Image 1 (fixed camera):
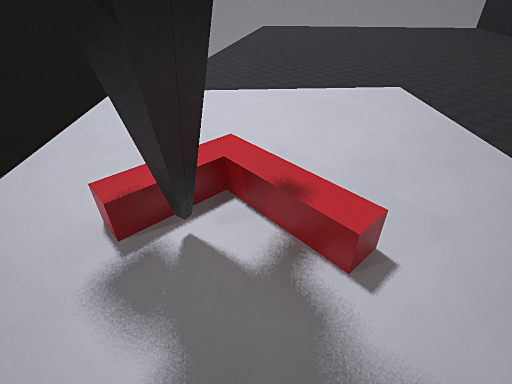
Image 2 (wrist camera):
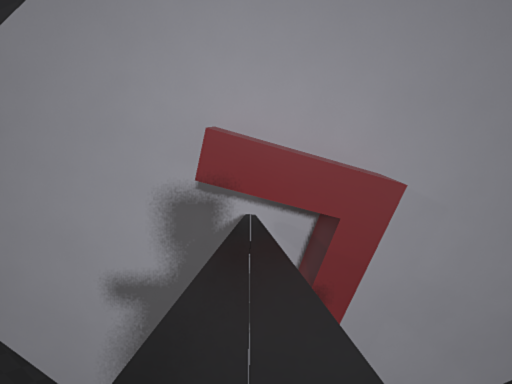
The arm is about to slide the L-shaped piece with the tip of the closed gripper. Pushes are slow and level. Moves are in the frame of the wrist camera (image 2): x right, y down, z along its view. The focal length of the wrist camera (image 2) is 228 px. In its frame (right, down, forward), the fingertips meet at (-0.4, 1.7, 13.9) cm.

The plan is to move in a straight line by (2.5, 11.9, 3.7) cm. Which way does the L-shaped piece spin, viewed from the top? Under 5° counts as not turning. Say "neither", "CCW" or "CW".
neither
